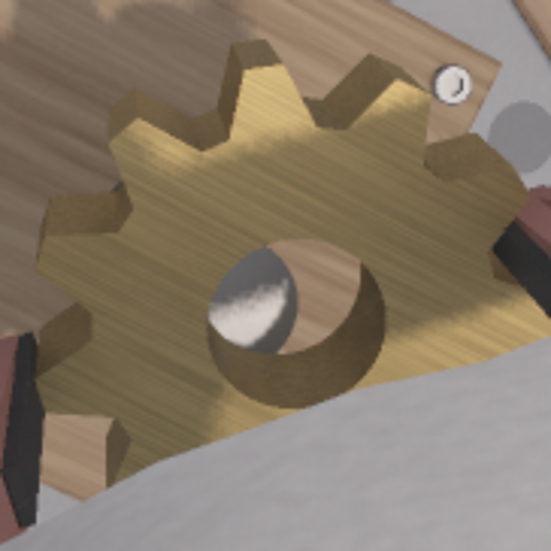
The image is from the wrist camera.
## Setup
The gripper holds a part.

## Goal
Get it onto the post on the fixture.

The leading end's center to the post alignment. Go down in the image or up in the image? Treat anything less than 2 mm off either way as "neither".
Down

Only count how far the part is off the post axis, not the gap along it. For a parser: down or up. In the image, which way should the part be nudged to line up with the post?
down

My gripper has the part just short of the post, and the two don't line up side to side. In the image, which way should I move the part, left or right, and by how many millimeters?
Left, 4.1 mm

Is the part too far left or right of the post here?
right

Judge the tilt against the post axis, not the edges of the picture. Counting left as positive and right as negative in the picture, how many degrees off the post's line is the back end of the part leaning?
7°

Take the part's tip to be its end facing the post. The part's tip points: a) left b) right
b

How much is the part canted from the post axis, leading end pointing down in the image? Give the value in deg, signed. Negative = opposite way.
-4

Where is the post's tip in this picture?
(228, 306)

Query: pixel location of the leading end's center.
(279, 277)

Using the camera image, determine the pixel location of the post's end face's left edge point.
(157, 309)

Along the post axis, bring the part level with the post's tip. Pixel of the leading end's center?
(271, 269)
